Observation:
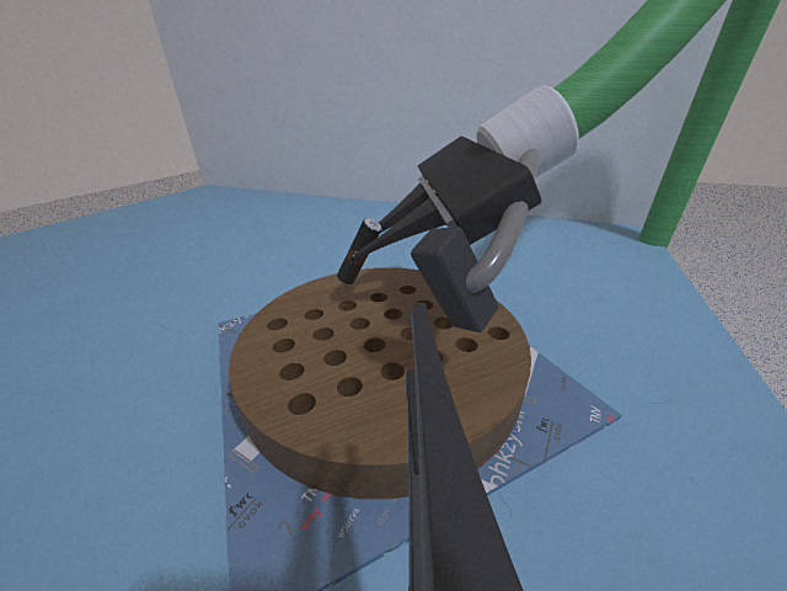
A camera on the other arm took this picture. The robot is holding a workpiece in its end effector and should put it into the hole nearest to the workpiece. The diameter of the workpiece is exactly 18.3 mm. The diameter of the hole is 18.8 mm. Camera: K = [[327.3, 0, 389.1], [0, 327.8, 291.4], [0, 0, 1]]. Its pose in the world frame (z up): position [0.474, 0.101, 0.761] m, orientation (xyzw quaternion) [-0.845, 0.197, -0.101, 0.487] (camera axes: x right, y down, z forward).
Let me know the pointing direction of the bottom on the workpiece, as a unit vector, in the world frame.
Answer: [-0.36, 0.31, -0.88]
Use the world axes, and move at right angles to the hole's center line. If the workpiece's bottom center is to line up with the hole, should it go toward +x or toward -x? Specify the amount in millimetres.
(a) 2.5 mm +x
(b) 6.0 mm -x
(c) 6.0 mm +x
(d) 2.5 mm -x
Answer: d
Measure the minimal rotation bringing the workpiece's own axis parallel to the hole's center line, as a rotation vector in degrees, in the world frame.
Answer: [-19, -22, 0]
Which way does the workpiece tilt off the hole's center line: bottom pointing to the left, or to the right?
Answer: left
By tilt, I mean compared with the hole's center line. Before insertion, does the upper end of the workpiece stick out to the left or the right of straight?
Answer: right
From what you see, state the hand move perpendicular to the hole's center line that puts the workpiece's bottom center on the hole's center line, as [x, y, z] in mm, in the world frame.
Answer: [-2.5, -6.1, 0.0]
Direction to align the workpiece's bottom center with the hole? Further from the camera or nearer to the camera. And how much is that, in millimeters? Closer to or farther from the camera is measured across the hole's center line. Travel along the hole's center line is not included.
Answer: Hard to tell from this view: somewhere between 10.0 mm nearer and 0.0 mm. I'd look again from closer, or from another side.
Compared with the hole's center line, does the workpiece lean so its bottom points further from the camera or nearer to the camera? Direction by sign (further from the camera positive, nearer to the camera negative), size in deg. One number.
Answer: 13
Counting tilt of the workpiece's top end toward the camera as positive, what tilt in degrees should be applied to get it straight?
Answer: -13°
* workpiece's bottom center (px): (345, 278)
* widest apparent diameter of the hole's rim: 19 px
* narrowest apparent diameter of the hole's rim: 10 px
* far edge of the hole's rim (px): (347, 300)
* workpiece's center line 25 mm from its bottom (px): (355, 258)
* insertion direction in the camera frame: [0.02, 0.86, 0.51]
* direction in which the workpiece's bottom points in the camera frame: [-0.44, 0.70, 0.56]
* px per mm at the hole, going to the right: 1.0
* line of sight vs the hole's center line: 58 degrees
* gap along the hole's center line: 27.8 mm
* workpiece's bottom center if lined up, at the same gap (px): (345, 281)
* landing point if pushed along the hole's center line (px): (347, 302)
